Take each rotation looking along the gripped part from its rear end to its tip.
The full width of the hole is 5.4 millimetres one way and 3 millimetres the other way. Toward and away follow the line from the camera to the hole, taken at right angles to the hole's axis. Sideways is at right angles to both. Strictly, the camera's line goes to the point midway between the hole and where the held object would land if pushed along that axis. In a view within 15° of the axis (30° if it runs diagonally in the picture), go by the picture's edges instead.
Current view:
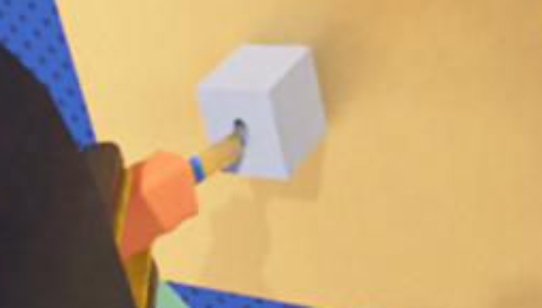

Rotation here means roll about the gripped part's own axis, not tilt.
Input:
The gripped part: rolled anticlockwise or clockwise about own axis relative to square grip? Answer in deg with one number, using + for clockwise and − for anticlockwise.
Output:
-0.9
